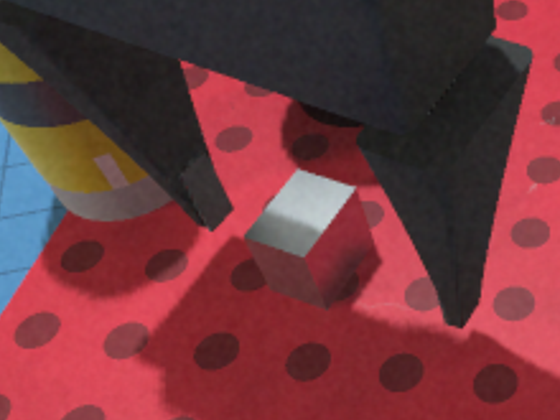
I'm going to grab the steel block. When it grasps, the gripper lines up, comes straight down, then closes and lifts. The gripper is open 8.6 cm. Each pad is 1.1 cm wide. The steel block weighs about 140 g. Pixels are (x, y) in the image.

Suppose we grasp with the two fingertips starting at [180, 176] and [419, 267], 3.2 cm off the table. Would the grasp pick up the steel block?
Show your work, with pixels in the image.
Way in: clear.
Between the pads: nothing. They close 0.4 cm short of it.
Answer: No.
